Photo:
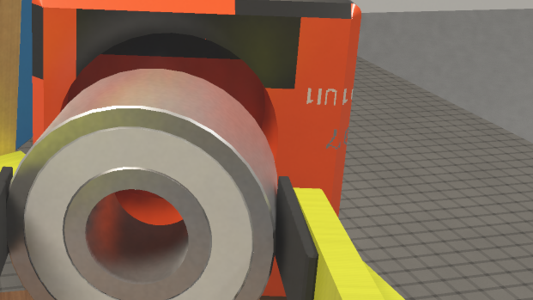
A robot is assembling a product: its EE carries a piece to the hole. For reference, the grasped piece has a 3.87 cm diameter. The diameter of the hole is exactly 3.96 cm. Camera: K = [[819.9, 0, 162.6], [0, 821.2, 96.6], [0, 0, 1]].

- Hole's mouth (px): [167, 141]
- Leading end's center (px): [157, 183]
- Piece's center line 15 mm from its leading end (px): [141, 224]
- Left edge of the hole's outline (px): [56, 142]
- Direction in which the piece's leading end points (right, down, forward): [0.15, -0.30, 0.94]
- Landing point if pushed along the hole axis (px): [157, 150]
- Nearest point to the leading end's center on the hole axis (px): [168, 173]
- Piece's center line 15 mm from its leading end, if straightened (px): [157, 225]
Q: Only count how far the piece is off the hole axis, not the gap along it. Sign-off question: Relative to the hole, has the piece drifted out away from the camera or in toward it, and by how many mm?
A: Out away from the camera, 2 mm
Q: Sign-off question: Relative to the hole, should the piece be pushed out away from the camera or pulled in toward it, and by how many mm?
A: In toward the camera, 2 mm
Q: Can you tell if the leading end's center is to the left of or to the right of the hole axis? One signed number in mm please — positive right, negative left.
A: -2
